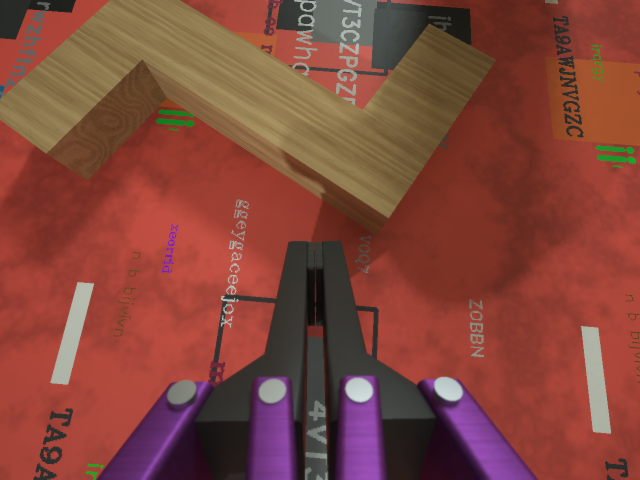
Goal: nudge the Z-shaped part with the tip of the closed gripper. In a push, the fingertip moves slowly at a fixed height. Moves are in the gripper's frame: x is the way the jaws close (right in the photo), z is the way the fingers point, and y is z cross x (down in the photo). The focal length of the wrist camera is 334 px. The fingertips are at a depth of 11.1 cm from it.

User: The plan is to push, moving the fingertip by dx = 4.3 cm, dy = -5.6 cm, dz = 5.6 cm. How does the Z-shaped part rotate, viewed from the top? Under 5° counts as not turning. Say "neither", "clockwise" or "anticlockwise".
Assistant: anticlockwise
